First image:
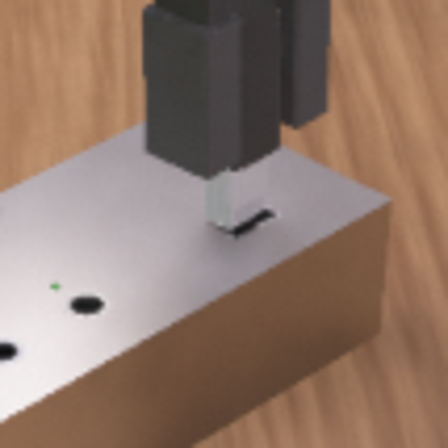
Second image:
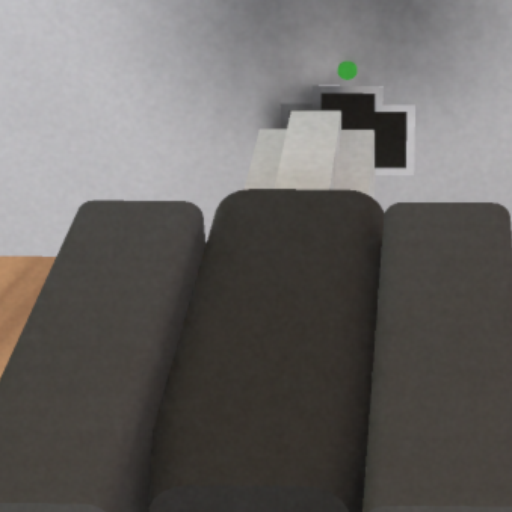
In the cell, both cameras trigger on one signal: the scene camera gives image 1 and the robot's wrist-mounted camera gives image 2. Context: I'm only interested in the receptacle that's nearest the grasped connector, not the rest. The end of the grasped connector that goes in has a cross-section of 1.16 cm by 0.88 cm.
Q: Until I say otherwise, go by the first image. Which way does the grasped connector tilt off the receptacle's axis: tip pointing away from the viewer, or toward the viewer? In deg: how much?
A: 1 deg toward

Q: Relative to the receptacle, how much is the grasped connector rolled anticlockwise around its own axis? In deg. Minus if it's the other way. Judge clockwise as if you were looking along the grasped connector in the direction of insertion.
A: +1

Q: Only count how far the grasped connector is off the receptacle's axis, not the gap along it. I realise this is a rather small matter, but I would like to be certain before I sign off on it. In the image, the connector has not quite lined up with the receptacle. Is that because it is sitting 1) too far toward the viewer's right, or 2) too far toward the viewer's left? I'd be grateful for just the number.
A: 2

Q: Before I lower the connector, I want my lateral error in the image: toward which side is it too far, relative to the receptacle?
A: The left.

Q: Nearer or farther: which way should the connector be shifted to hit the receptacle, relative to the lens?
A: Farther

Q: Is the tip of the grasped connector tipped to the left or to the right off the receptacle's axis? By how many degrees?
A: 2 deg right

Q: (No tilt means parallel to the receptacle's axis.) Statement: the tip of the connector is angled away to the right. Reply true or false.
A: true
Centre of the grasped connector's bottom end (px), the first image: x=236, y=213
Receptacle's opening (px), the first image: x=244, y=218
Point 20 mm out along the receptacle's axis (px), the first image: x=248, y=134
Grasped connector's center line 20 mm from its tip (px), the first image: x=236, y=128
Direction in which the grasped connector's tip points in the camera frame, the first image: [0.05, 0.84, 0.54]
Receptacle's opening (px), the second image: x=348, y=139
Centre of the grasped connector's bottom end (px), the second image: x=318, y=155
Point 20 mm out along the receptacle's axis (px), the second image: x=336, y=269
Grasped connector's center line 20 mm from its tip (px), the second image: x=296, y=284
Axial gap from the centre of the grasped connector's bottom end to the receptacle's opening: 2.6 mm
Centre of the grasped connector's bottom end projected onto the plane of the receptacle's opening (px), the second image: x=320, y=141
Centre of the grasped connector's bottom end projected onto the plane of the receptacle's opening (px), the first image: x=235, y=224
